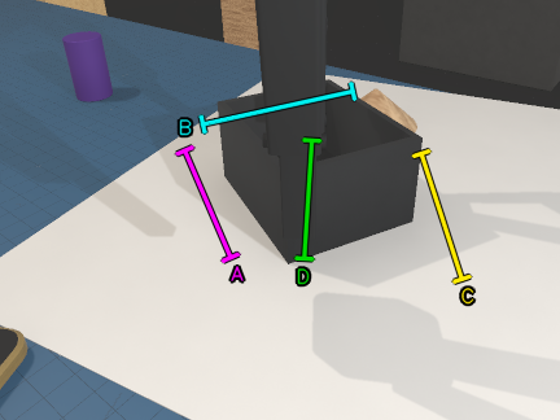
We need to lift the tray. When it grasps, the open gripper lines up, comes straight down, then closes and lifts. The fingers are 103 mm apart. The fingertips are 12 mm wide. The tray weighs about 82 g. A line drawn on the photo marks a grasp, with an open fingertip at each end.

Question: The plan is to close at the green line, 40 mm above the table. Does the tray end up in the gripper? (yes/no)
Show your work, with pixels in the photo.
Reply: Open fingertips: [304, 258] and [311, 140]
Way in: clear.
The fingers overlap it by 14 mm from their tips.
Width at the pads: 10 mm
Once gripped, the pads press on it head-on.
Weight: about 82 g
Center of mass: [311, 167], 53 mm horizontally from the middle of where it's gripped
The pads can hold that.
Answer: yes
